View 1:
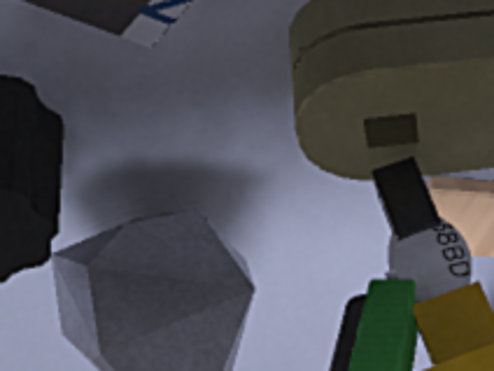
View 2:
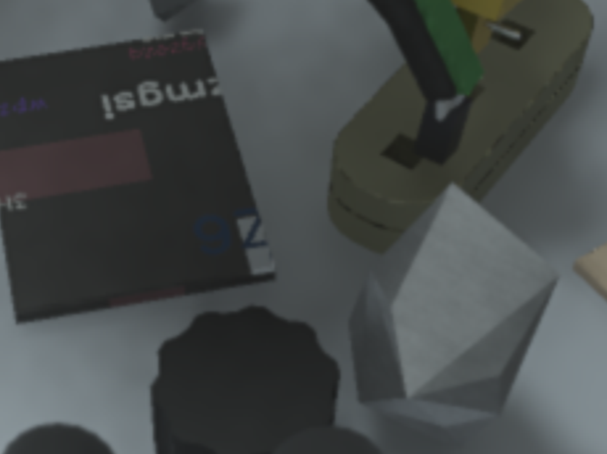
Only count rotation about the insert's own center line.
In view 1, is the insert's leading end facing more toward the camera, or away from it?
Away
